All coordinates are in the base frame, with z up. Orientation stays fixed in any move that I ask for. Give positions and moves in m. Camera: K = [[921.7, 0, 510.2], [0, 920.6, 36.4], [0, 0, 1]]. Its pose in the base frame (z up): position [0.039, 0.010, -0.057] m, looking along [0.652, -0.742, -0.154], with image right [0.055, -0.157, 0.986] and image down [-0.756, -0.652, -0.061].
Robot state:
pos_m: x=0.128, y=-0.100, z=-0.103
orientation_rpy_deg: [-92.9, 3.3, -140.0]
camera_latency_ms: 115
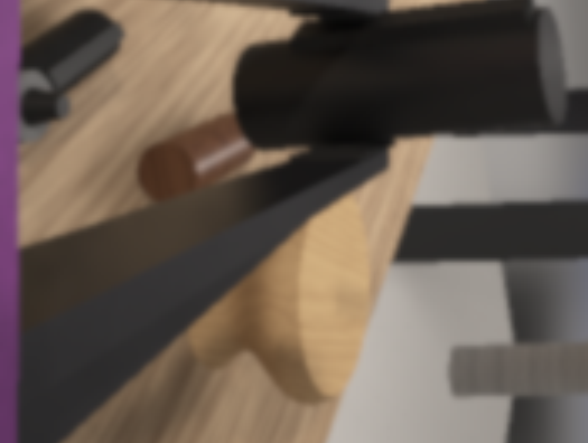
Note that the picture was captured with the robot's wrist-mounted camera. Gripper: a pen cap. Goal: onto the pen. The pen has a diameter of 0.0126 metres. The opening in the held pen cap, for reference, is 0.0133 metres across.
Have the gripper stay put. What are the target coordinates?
x=0.128, y=-0.100, z=-0.103

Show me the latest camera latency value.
115 ms
